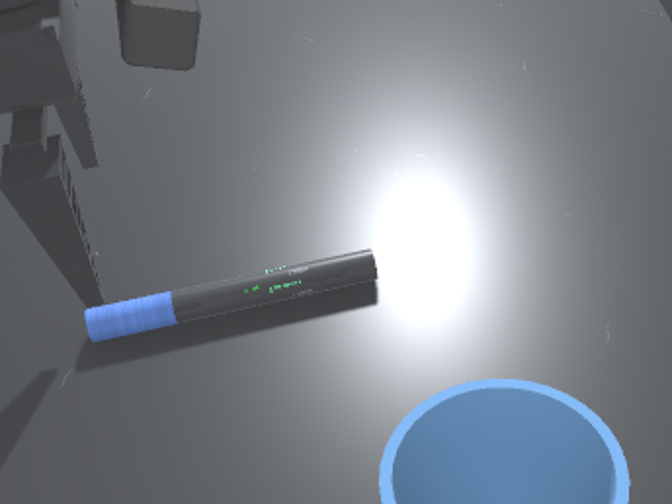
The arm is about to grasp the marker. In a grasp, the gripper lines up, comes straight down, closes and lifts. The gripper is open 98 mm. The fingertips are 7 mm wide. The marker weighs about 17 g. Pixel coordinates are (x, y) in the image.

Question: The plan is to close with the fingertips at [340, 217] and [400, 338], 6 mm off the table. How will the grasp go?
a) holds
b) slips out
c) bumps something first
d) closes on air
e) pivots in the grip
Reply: a
